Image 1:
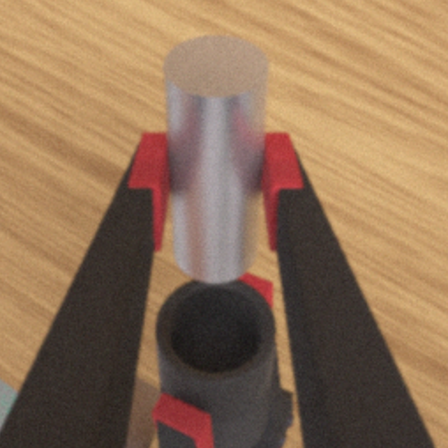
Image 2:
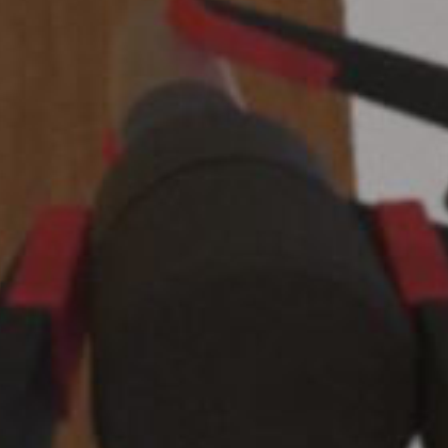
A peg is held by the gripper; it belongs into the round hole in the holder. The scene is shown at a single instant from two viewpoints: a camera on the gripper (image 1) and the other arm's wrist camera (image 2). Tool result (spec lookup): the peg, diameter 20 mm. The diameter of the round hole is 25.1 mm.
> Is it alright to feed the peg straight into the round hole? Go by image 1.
Not yet. Shift the peg 0.0021 m toward the camera. Then slide it straight in.
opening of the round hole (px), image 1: [215, 325]
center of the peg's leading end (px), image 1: [215, 247]
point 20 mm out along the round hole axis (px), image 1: [216, 277]
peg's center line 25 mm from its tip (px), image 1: [215, 171]
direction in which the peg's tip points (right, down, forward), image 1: [-0.02, 0.79, 0.61]
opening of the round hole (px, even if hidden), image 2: [217, 227]
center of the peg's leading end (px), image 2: [185, 146]
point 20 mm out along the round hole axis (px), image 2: [203, 172]
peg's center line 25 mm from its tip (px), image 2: [174, 96]
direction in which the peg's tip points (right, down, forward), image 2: [0.13, 0.31, -0.94]
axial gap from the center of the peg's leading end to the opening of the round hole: 0.0284 m
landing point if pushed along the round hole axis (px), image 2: [202, 220]
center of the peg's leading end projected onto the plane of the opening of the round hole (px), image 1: [215, 317]
